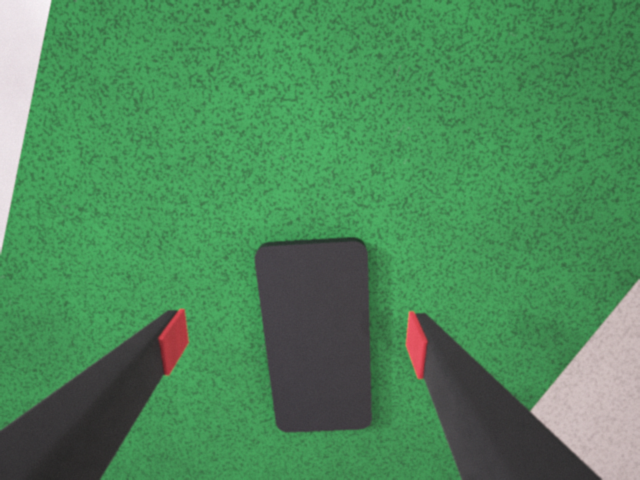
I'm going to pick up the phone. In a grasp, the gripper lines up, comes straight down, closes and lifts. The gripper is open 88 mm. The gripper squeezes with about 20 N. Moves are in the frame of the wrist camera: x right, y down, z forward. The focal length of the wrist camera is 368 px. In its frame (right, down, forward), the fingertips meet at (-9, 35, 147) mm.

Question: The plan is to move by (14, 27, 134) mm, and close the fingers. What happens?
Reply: A finger hits the phone on the way in.

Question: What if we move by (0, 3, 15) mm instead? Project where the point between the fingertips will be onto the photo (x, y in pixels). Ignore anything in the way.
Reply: (299, 325)

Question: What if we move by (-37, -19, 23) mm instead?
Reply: (220, 274)

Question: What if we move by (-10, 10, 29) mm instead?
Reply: (280, 334)

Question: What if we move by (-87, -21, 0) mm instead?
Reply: (79, 273)

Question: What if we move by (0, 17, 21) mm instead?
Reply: (299, 353)

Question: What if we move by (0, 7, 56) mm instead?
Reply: (303, 316)
